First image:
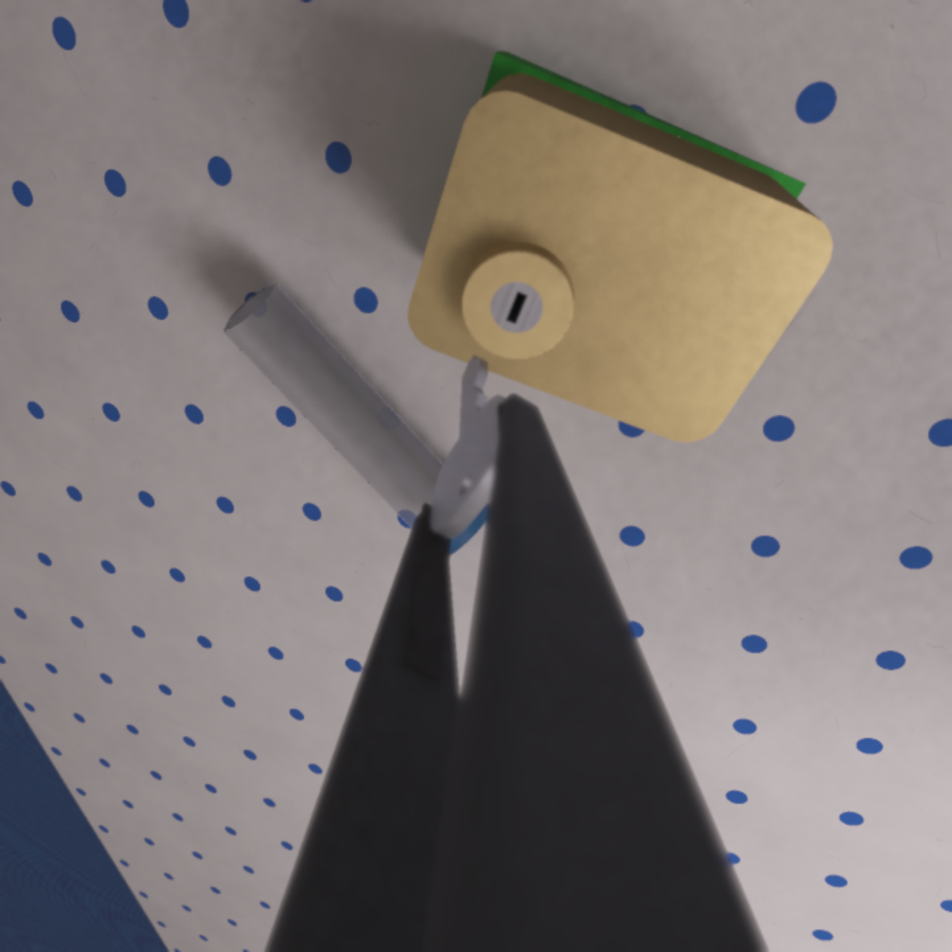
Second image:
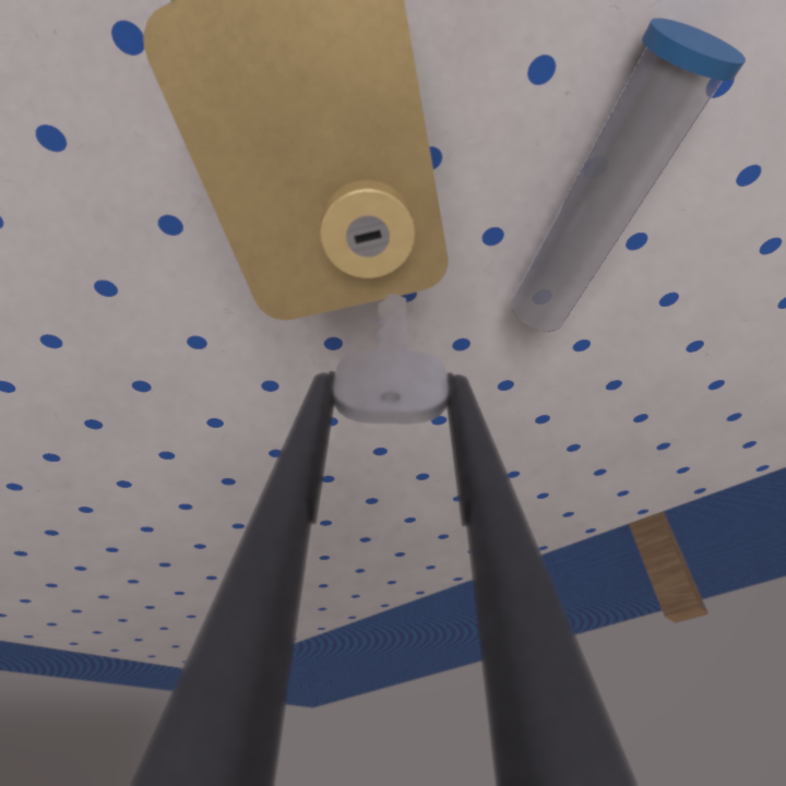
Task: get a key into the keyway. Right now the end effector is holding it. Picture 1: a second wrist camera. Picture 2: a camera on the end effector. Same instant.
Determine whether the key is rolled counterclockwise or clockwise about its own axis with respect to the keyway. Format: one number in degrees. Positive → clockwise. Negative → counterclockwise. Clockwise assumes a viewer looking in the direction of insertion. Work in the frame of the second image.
13
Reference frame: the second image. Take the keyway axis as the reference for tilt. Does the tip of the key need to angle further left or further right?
Further left
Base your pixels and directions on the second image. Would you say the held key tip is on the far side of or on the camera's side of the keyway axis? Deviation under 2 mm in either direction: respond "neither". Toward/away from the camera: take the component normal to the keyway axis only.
far side
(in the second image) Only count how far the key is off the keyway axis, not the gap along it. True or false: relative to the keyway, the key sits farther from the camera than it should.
True
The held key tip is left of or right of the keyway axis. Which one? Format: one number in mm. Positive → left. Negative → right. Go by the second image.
-5.6
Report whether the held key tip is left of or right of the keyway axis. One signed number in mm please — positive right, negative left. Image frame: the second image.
5.6
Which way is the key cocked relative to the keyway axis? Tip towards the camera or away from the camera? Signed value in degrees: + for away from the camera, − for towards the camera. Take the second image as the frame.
6
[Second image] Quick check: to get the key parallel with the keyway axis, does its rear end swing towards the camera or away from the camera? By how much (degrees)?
6° away
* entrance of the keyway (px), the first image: (516, 308)
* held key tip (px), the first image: (475, 360)
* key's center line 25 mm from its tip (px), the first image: (474, 414)
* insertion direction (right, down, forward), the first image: [0.13, -0.57, 0.81]
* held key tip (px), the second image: (392, 297)
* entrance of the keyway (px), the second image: (367, 236)
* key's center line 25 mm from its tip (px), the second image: (391, 341)
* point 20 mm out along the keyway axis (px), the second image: (369, 267)
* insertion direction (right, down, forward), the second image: [-0.05, -0.65, 0.76]
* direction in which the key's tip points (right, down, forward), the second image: [0.01, -0.57, 0.82]
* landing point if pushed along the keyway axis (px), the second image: (387, 251)
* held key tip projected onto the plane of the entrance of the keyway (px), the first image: (488, 315)
